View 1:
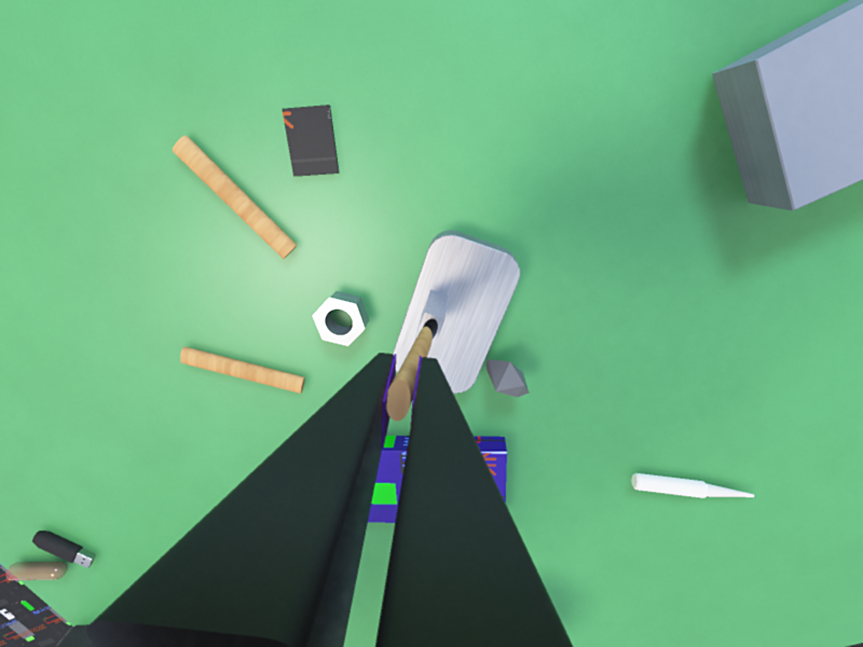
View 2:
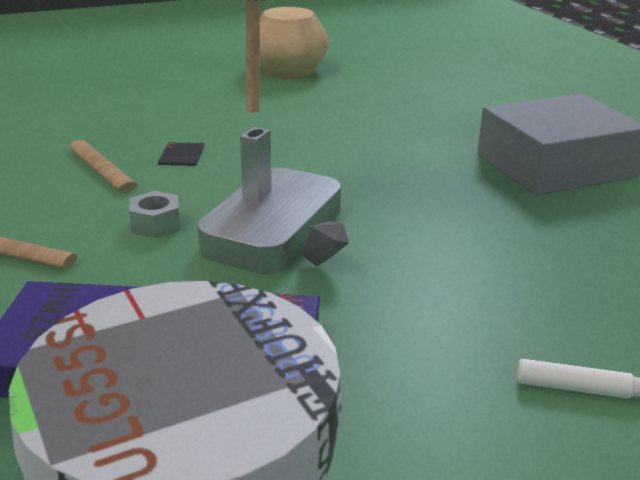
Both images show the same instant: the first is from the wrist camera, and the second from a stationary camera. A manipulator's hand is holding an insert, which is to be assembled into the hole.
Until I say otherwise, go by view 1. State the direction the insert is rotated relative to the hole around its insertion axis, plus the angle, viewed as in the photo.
counterclockwise, 14°
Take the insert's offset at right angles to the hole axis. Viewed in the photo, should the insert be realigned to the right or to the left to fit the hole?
Right
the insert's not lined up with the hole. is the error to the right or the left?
to the left
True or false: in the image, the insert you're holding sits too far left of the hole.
True
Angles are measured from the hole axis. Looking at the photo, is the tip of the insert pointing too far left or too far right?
It's pointing too far right.
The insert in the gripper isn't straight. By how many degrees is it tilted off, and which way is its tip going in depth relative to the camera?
11°, tip away from the camera
